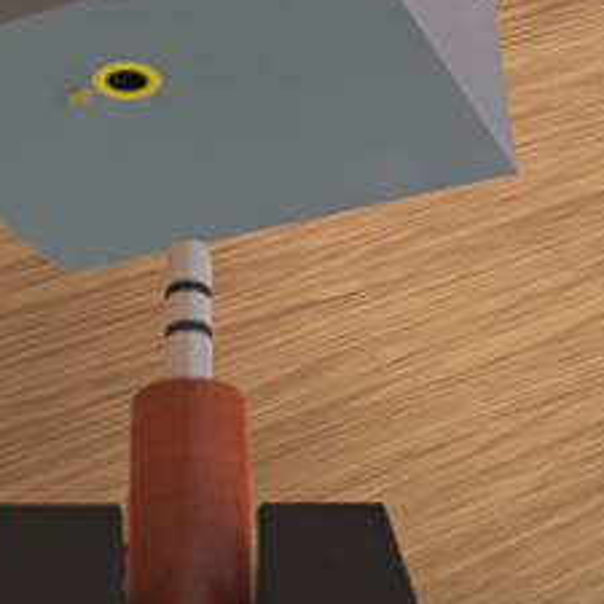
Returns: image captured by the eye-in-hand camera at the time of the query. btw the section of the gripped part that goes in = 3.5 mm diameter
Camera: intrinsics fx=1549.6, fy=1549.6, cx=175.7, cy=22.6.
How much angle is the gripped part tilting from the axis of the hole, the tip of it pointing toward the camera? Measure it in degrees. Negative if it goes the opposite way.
-8.0

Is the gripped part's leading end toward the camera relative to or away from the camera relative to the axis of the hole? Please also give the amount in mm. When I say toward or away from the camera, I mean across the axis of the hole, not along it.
Toward, 2.5 mm

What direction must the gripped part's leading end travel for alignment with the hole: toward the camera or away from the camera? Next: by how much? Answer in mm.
Away, 2.5 mm
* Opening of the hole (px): (126, 80)
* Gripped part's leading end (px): (187, 246)
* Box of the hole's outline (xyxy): [105, 69, 148, 92]
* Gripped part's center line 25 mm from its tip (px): (190, 551)
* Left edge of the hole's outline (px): (105, 80)
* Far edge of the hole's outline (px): (127, 92)
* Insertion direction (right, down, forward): [0.00, -0.83, 0.56]
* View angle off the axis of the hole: 57.9°
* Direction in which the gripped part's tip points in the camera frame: [0.00, -0.74, 0.67]
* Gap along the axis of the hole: 17.1 mm
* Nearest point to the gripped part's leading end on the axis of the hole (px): (122, 260)
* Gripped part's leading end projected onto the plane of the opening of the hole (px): (187, 65)
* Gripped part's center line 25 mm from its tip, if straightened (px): (188, 568)
